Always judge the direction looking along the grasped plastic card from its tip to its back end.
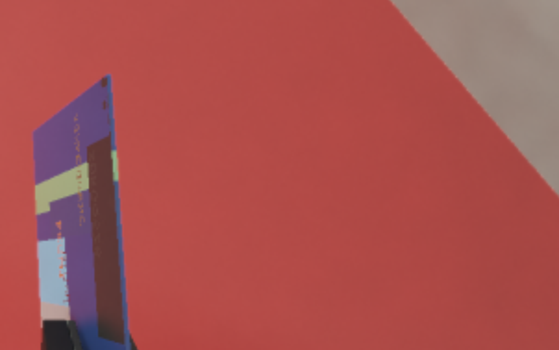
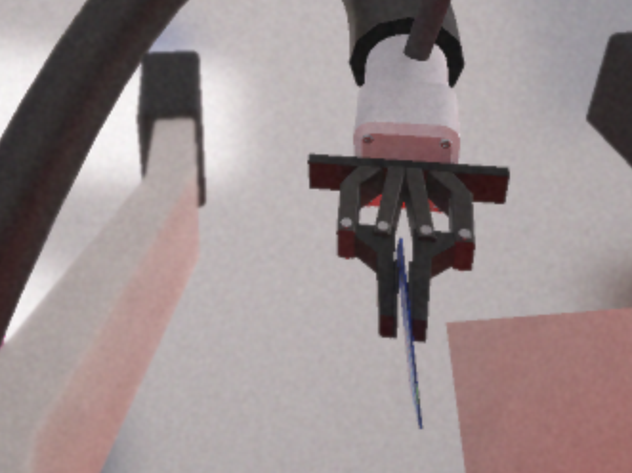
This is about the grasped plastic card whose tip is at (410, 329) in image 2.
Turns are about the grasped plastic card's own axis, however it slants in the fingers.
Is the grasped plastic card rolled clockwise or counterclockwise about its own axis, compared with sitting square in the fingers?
Counterclockwise
